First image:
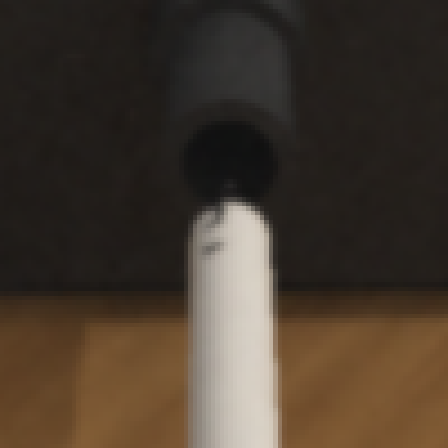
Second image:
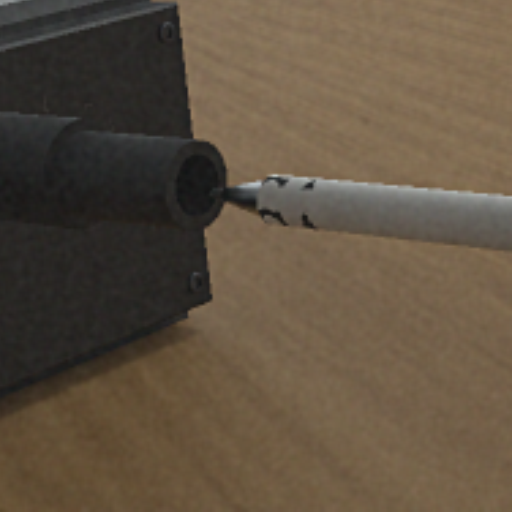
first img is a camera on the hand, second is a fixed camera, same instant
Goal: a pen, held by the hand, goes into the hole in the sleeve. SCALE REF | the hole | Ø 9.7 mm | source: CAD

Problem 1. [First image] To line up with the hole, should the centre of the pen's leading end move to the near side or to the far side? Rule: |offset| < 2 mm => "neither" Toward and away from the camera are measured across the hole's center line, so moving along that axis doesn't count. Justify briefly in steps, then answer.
The first image: leading end at (229, 185), hole at (229, 165)
The second image: leading end at (210, 193), hole at (197, 185)
Let g be the gap along the axis, d the offset away from the first image's camera, and s the offset to the right in the first image
s ≈ 0.0 mm
In the first image it looks 2.0 mm out along the axis: 0.39 g + 0.92 d = 2.0
In the second image it looks 2.1 mm out along the axis: 0.73 g + 0.21 d + 0.65 s = 2.1
Solving: g = 2.6 mm, d = 1.1 mm
=> neither
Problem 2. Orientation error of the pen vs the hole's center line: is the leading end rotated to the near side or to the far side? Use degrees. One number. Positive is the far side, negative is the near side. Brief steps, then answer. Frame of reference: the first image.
Leading end at (229, 185)
30 mm back along its center line: (231, 320)
If it were straight, that would be at (231, 320)
The difference has a component of 0.4 px to the near side
At about 10.07 px/mm, that's 0.4 / 10.07 = 0.0 mm
Its tail end leans asin(0.0 / 30) = 0° that way
=> 0
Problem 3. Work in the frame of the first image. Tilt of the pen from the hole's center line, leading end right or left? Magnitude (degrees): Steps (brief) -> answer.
Leading end at (229, 185)
30 mm back along its center line: (231, 320)
If it were straight, that would be at (231, 320)
The difference has a component of 0.0 px left
At about 11.17 px/mm, that's 0.0 / 11.17 = 0.0 mm
Its tail end leans asin(0.0 / 30) = 0° that way
=> 0°
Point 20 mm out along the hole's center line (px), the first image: (230, 249)
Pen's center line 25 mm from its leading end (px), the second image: (335, 206)
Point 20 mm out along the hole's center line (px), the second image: (295, 195)
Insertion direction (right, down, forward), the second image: [-0.72, 0.04, 0.69]
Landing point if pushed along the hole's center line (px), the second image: (197, 191)
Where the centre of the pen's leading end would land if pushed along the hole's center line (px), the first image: (229, 174)
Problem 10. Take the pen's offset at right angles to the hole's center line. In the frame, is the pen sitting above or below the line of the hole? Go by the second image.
Below
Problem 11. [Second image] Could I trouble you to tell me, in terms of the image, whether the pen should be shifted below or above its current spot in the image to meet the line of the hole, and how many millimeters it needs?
Above, 1.0 mm
